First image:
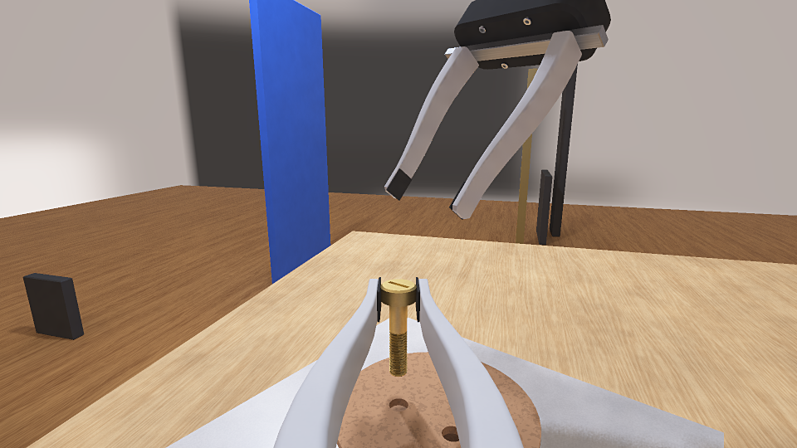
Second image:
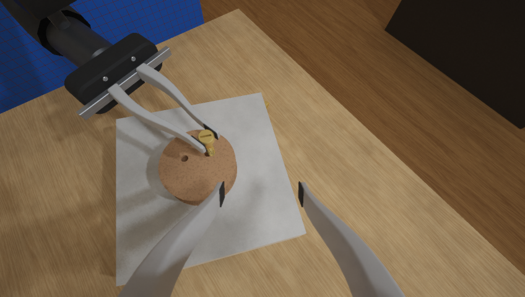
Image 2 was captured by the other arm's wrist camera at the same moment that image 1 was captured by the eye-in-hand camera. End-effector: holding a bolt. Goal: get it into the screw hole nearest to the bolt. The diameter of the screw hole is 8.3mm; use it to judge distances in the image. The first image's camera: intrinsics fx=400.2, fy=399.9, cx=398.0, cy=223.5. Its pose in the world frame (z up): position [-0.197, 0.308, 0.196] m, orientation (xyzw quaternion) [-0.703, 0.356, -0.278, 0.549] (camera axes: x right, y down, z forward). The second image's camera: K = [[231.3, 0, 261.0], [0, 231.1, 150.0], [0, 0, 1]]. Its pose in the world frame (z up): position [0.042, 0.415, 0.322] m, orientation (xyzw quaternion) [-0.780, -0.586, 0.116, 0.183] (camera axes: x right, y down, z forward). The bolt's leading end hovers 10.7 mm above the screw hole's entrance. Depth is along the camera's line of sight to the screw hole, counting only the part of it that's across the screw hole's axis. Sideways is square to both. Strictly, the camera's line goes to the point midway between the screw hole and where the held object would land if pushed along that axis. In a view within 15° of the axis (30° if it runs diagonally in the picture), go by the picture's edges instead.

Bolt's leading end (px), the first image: (398,372)
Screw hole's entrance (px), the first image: (398,404)
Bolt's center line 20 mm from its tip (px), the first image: (398,330)
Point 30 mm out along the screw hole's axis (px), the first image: (398,342)
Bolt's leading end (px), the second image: (211,153)
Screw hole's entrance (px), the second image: (208,153)
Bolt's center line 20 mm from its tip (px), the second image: (209,145)
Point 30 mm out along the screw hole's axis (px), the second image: (202,141)
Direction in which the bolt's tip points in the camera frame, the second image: [-0.06, 0.40, 0.91]
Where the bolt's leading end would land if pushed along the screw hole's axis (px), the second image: (213,157)
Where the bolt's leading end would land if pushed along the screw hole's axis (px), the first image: (398,393)
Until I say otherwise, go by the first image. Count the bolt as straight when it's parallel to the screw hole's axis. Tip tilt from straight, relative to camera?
1.9° toward the camera.
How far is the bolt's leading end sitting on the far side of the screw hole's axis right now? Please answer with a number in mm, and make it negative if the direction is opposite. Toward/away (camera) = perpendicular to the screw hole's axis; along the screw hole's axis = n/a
7.8
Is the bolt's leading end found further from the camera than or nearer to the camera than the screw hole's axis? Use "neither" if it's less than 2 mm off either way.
Further
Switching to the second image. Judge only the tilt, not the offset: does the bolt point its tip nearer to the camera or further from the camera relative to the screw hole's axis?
Further
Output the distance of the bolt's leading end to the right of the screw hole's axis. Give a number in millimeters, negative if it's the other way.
3.8
